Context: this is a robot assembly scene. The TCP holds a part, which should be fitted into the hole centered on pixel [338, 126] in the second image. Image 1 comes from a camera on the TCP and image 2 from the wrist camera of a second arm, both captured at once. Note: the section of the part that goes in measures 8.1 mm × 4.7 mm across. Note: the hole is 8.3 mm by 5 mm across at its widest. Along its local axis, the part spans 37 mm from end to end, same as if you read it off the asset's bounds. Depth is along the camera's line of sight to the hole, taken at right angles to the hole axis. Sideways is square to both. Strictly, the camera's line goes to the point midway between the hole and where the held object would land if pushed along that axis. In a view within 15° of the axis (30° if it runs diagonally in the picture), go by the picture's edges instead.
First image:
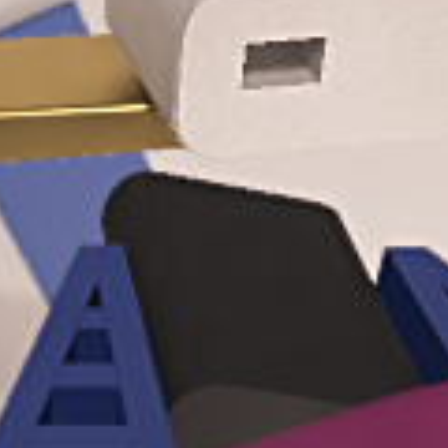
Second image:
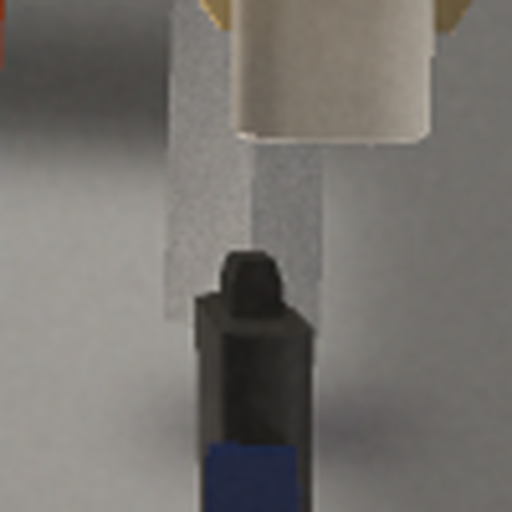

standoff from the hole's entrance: 11 mm
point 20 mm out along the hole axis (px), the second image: (337, 311)
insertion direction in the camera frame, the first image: [-0.13, -0.57, 0.81]
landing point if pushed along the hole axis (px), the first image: (179, 147)
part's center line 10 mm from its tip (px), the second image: (251, 354)
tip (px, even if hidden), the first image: (211, 198)
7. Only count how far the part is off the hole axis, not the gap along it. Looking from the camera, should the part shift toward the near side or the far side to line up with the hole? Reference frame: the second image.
Far side
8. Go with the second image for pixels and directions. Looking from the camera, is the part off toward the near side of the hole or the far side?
Near side
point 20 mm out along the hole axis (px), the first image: (362, 152)
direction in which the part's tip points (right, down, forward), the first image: [-0.02, -0.58, 0.81]
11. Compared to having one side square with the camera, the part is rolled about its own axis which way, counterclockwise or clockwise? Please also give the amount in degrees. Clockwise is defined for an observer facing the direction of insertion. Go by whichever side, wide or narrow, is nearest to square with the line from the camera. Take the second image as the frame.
Can't tell exactly from this view: probably between 26 degrees clockwise and 4 degrees counterclockwise. I'd look again from closer, or from another side.
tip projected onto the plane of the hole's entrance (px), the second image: (250, 141)
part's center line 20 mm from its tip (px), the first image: (255, 314)
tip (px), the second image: (251, 254)
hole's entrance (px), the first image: (283, 63)
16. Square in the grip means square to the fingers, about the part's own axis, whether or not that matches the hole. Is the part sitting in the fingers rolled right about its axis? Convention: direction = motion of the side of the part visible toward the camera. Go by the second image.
yes
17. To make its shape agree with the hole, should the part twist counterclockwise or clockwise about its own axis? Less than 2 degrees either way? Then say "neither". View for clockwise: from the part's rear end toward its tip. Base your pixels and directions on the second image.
counterclockwise
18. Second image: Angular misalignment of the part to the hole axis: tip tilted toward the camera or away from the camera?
away
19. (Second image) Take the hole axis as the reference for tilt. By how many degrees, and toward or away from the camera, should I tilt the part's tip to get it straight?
7 degrees, toward the camera.
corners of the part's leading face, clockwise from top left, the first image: (188, 176), (247, 188), (234, 219), (176, 208)
